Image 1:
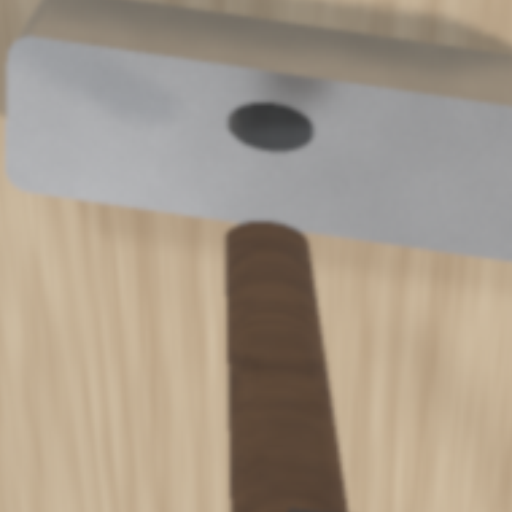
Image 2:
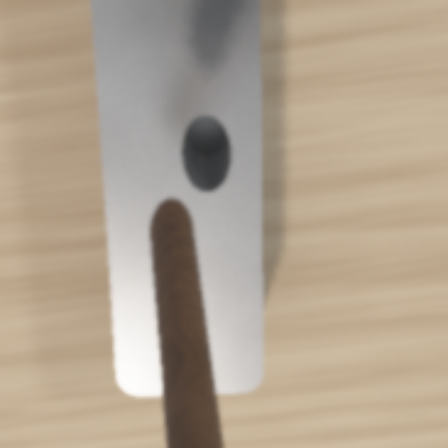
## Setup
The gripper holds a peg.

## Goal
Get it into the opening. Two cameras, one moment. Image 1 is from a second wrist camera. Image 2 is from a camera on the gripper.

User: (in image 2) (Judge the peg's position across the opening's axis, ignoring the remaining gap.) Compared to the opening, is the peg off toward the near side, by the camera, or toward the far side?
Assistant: Toward the far side, 3 mm.

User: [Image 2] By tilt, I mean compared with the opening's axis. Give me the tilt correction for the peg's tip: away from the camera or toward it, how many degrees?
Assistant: Away from the camera, 6°

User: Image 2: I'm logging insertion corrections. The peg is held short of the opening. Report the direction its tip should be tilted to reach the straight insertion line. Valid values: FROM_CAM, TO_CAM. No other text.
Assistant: FROM_CAM

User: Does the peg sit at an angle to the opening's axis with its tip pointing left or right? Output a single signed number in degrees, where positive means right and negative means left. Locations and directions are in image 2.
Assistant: -5

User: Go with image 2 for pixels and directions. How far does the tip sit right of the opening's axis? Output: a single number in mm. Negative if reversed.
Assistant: -6

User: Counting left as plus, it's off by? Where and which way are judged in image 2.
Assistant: 6 mm

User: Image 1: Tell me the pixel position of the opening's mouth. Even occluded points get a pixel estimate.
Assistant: (270, 127)

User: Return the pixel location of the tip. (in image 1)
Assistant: (266, 241)

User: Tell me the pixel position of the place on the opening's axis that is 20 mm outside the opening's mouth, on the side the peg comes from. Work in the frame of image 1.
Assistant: (262, 175)

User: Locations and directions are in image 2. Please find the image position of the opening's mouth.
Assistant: (206, 154)

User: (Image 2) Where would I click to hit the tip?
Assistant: (171, 232)

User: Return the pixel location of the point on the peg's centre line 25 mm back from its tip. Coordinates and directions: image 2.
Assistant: (179, 308)

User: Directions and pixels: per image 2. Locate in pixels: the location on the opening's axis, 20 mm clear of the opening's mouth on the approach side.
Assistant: (205, 192)

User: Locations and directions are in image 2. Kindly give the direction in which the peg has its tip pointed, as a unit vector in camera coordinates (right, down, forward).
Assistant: [-0.07, -0.57, 0.82]

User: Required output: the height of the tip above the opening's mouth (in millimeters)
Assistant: 32

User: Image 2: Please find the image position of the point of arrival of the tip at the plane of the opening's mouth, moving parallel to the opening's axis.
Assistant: (176, 166)

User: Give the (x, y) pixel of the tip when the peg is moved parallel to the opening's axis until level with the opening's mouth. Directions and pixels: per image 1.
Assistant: (279, 158)

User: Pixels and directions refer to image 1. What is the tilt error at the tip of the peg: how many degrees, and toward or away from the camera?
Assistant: 5° away from the camera

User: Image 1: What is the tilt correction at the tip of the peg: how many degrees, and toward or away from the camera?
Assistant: 5° toward the camera
